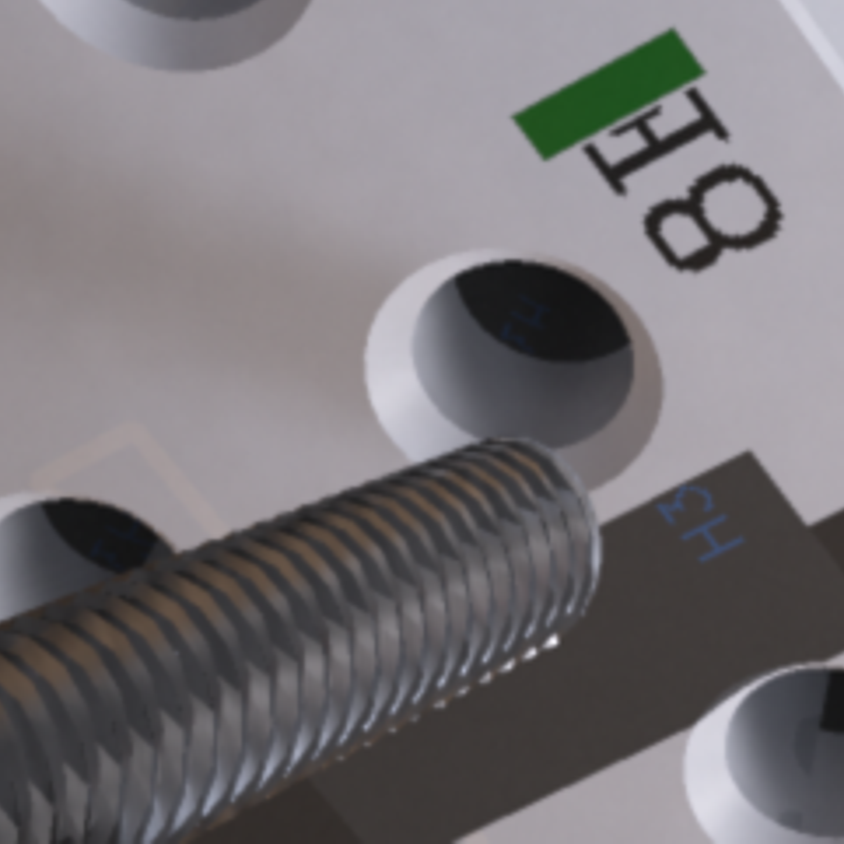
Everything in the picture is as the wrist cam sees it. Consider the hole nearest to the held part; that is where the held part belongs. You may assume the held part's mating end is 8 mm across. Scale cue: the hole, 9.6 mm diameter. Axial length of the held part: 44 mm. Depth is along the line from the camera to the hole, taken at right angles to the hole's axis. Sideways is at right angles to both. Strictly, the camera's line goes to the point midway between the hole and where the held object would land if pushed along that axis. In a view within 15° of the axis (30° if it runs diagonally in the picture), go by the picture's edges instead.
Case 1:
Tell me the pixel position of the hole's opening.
(514, 378)

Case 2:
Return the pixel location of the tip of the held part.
(513, 541)

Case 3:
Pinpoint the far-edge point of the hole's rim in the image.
(479, 466)

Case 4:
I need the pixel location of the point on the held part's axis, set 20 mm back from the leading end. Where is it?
(138, 712)

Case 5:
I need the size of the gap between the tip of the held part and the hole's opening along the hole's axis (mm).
12.4 mm

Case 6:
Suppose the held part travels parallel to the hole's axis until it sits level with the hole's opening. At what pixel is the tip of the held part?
(588, 342)

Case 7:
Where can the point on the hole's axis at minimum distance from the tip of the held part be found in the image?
(430, 580)

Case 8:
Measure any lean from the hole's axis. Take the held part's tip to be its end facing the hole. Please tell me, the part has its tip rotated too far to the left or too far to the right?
Too far to the right.

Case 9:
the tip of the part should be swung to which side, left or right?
left

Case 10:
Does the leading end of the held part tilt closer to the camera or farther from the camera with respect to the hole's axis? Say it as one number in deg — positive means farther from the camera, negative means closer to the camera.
15

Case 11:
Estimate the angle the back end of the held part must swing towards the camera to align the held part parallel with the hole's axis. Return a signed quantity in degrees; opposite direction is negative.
-15

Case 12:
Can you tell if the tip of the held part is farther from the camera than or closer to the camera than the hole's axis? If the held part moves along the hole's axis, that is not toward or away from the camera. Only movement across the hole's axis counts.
closer

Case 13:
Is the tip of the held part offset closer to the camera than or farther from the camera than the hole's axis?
closer
